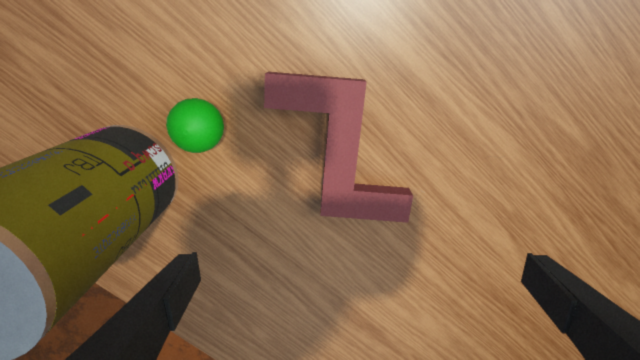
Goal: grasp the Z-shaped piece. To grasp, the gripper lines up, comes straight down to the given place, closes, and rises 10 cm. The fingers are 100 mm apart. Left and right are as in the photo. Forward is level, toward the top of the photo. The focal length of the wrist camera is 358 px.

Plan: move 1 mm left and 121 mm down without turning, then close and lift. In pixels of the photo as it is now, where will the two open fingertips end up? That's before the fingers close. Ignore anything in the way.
(261, 152) and (422, 152)

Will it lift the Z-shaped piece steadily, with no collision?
Yes
